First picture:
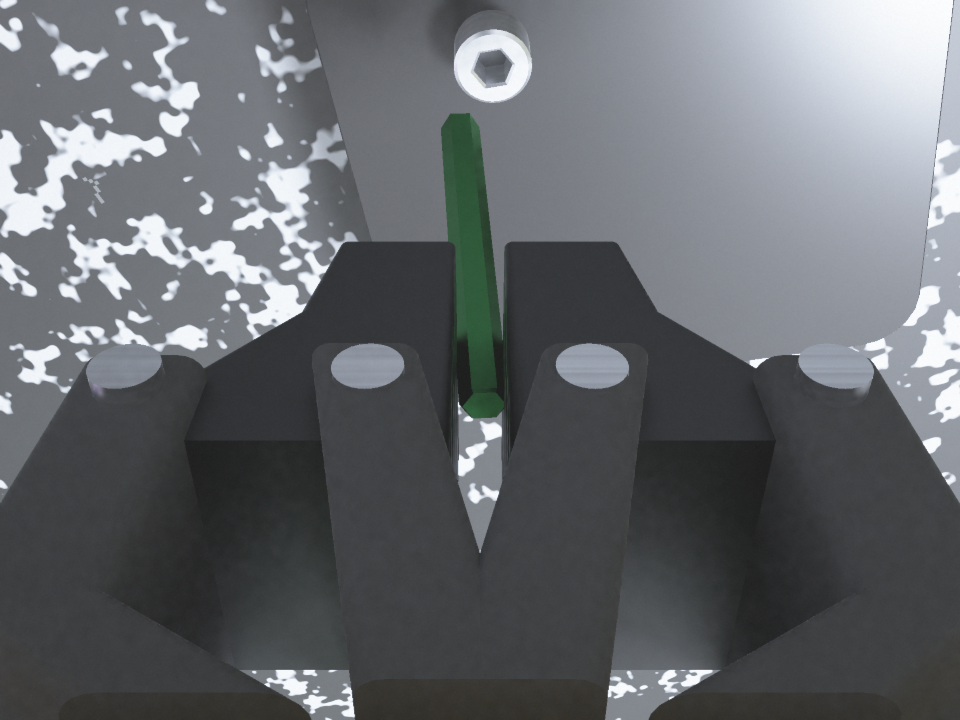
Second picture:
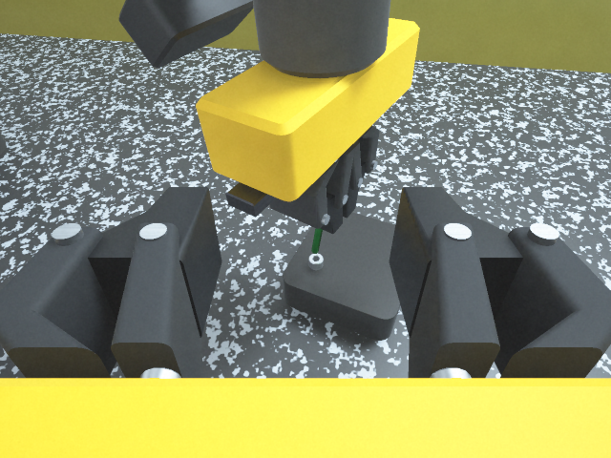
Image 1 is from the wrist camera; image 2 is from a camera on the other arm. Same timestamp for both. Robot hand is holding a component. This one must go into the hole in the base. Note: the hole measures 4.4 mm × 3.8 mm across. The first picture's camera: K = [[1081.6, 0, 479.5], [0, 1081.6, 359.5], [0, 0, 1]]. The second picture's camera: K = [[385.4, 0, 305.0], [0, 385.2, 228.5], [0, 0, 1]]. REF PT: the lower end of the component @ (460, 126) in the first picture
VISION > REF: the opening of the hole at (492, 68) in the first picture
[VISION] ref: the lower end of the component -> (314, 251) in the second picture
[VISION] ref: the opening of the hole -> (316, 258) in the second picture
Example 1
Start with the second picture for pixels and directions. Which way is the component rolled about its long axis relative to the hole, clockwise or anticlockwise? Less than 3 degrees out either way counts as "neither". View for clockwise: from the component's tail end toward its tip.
Clockwise

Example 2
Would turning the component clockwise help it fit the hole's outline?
No.

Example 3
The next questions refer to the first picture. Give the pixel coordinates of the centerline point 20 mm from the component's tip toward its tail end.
(470, 250)

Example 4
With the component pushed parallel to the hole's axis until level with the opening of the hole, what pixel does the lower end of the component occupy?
(459, 81)

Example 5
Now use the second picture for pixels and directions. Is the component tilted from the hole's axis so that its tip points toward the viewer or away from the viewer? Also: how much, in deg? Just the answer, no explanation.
Away, 1 degree

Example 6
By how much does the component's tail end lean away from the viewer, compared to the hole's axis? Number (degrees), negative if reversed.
-1

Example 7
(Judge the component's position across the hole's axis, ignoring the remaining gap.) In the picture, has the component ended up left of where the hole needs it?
Yes

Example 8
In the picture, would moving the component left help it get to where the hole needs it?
No

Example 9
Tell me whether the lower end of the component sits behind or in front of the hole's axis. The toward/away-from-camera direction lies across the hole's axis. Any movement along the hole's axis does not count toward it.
In front

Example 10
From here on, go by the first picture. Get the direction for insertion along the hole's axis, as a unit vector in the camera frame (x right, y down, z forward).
[-0.02, -0.64, 0.77]

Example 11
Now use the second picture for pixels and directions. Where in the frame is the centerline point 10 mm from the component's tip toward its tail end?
(317, 239)

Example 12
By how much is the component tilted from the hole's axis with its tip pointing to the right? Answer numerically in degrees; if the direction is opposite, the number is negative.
-7

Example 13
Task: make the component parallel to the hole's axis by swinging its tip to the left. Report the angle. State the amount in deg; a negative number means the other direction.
-7

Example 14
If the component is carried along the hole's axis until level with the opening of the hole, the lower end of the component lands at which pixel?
(314, 263)

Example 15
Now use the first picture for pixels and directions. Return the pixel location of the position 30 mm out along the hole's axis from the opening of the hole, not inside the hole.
(501, 213)

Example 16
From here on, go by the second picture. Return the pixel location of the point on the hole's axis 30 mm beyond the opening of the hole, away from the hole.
(316, 222)

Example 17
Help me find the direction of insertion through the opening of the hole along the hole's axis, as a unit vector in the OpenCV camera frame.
[0.01, 0.70, 0.72]

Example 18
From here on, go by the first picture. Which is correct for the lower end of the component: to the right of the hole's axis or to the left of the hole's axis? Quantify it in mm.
Left, 3.7 mm

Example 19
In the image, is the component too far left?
Yes
